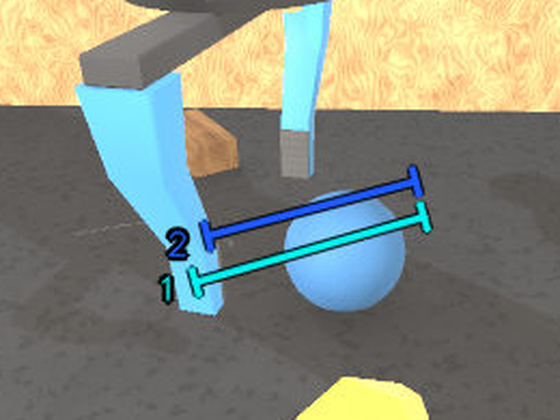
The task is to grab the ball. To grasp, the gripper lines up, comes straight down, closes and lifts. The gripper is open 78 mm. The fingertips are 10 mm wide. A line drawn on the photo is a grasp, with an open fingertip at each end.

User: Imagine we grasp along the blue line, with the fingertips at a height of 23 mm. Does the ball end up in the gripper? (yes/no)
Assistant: no
